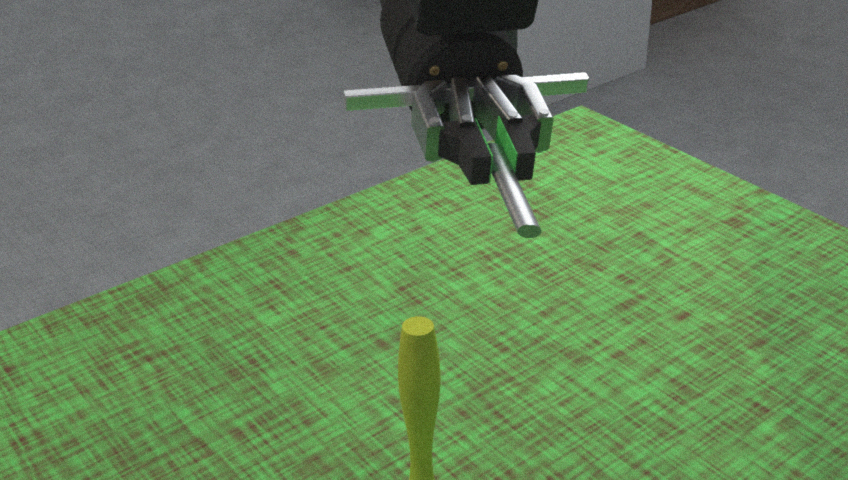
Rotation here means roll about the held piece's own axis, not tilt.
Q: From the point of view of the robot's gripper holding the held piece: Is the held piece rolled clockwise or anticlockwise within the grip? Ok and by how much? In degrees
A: 15° anticlockwise

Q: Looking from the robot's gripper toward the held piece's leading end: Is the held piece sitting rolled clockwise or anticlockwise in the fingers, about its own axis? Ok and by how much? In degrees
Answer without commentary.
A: 15° anticlockwise

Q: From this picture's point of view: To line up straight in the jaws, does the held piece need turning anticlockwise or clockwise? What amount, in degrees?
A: 15° anticlockwise
